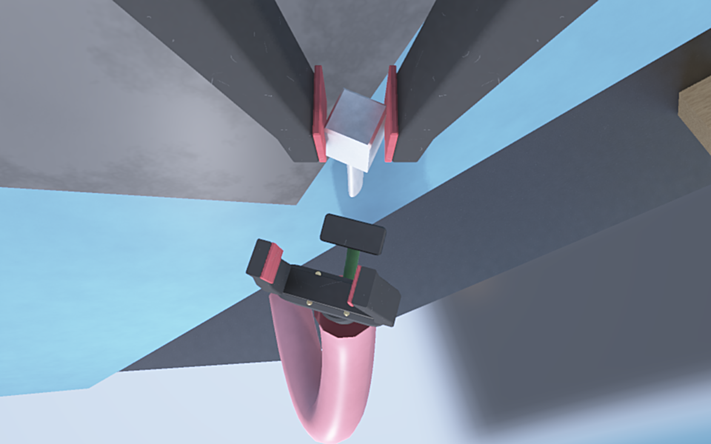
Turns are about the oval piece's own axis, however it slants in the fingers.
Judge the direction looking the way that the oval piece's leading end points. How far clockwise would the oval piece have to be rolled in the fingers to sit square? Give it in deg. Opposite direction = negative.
-24
